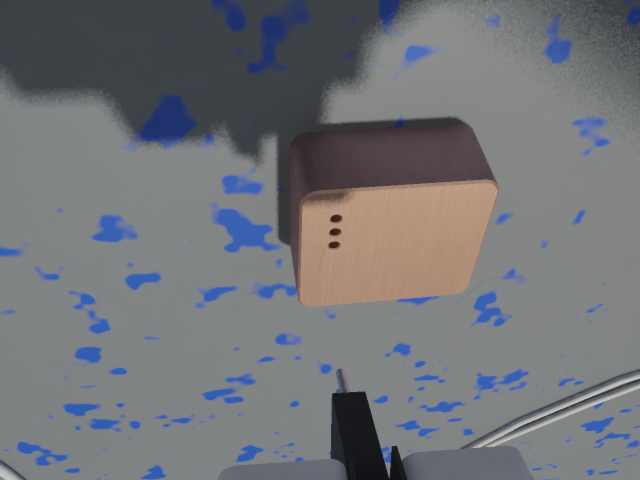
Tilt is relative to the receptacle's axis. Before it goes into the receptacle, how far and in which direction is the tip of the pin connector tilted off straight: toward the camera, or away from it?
23° away from the camera

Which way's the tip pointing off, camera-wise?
Away from the camera.

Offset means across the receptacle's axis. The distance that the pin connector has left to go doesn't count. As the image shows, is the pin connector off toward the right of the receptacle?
No

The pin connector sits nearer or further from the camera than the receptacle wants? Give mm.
Nearer, 1.9 mm.
